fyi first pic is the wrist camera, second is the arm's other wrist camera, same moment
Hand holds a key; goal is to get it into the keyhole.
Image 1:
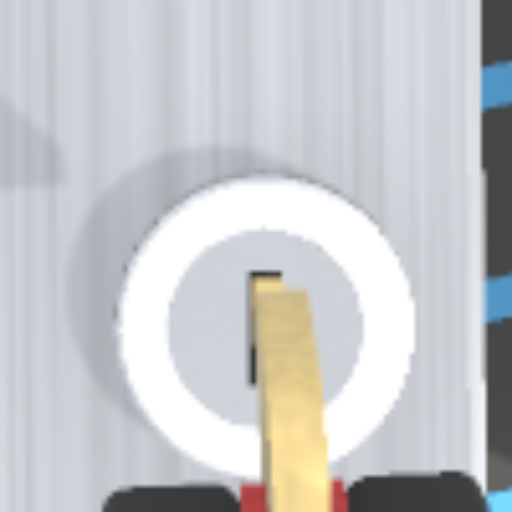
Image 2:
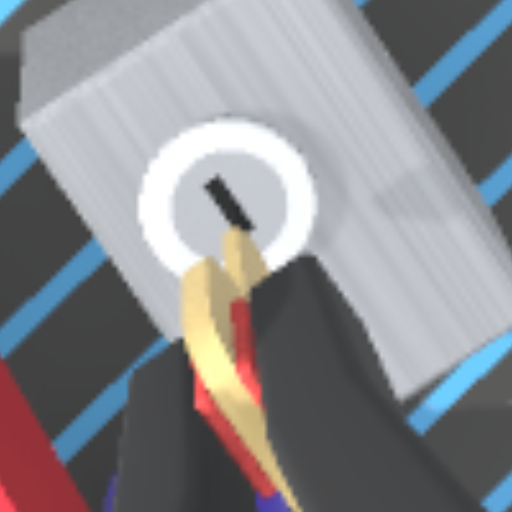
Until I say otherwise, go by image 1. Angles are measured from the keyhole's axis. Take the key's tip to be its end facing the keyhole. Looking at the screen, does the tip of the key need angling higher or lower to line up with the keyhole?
Lower
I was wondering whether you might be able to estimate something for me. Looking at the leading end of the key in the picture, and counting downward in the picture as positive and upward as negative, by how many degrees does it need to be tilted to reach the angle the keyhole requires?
+5°
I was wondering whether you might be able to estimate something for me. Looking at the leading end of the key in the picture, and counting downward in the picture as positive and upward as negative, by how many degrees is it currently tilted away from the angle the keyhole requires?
-5°
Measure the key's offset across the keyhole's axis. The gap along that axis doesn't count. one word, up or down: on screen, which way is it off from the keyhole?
up
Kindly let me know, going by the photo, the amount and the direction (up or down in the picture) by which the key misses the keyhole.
Up, 3 mm
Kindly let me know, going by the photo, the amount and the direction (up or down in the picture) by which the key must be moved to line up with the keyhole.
Down, 3 mm
